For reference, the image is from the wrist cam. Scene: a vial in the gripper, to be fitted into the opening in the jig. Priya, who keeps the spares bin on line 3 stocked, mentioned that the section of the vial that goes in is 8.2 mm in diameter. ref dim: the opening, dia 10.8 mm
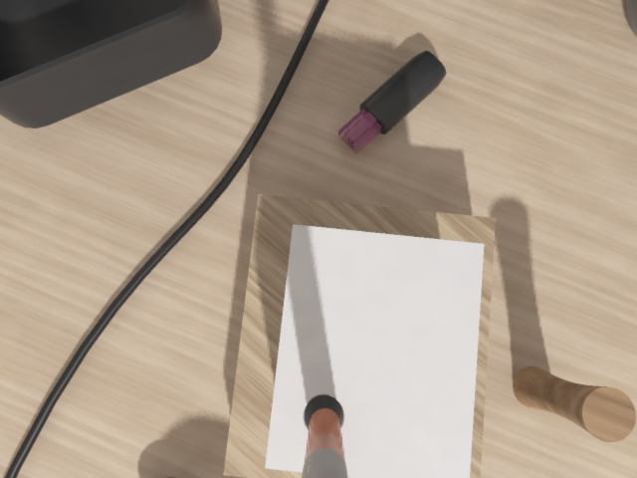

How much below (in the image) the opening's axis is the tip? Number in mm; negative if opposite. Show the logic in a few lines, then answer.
Tip at (324, 423), opening at (323, 415)
Gap along the axis ≈ 0.2 mm
Pushed straight in, it lands at (324, 423)
Its miss has a component of 7.6 px down in the image
Scale that way ≈ 3.86 px/mm
Offset = 7.6 / 3.86 = 2.0 mm
So: 2.0
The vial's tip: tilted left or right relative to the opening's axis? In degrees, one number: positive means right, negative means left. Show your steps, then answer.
Tip at (324, 423)
30 mm back along its center line: (324, 454)
If it were straight, that would be at (324, 454)
The difference has a component of 0.0 px left
At about 4.77 px/mm, that's 0.0 / 4.77 = 0.0 mm
Its back end leans asin(0.0 / 30) = 0° that way
So: 0
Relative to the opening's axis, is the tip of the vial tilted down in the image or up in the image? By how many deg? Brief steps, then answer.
Tip at (324, 423)
30 mm back along its center line: (324, 454)
If it were straight, that would be at (324, 454)
The difference has a component of 0.0 px up in the image
At about 5.0 px/mm, that's 0.0 / 5.0 = 0.0 mm
Its back end leans asin(0.0 / 30) = 0° that way
So: 0 degrees
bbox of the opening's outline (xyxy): [303, 395, 343, 436]
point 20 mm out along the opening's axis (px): (323, 433)
